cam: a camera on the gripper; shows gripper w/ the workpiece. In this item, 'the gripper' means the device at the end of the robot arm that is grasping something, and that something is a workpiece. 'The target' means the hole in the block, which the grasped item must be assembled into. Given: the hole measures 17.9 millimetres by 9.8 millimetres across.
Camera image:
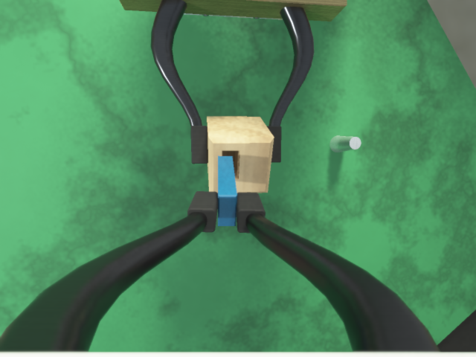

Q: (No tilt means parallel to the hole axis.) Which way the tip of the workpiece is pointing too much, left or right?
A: It points too much to the right.
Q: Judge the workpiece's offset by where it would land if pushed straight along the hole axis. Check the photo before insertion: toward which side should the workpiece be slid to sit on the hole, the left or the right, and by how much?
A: The right, 3.4 mm
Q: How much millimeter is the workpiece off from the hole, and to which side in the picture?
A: 3.4 mm to the left
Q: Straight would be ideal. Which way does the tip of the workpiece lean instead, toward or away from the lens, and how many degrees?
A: Away from the lens, 1.7°
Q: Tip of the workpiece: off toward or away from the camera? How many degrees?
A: Away, 1.7°
